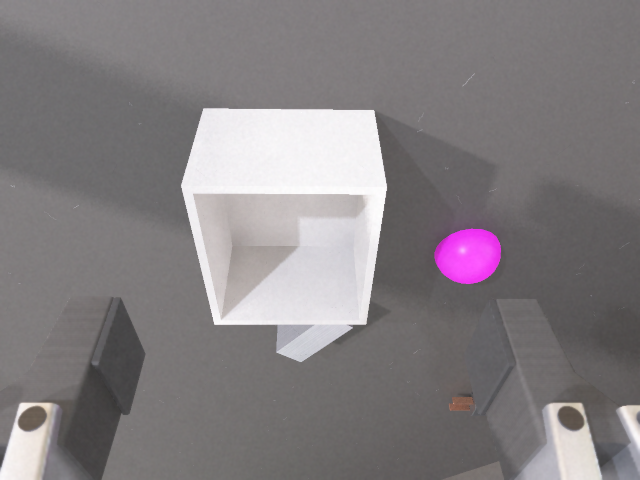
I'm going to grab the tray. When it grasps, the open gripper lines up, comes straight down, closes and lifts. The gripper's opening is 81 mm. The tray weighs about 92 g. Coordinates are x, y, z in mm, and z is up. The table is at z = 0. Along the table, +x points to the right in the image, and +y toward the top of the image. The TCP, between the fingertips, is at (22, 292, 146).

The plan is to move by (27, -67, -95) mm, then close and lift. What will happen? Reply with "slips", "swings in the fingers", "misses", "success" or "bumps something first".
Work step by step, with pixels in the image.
Open fingertips: (282, 236) and (453, 238)
Their height above the table: 51 mm
Way in: clear.
The fingers overlap it by 7 mm from their tips.
Width at the pads: 3 mm
Once gripped, the pads press on it head-on.
Weight: about 92 g
Center of mass: (290, 216), 41 mm horizontally from the middle of where it's gripped
The pads can hold that.
Answer: success

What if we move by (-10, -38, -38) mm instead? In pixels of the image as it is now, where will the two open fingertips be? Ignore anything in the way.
(162, 297) and (395, 299)

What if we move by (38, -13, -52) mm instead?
(300, 215) and (541, 218)
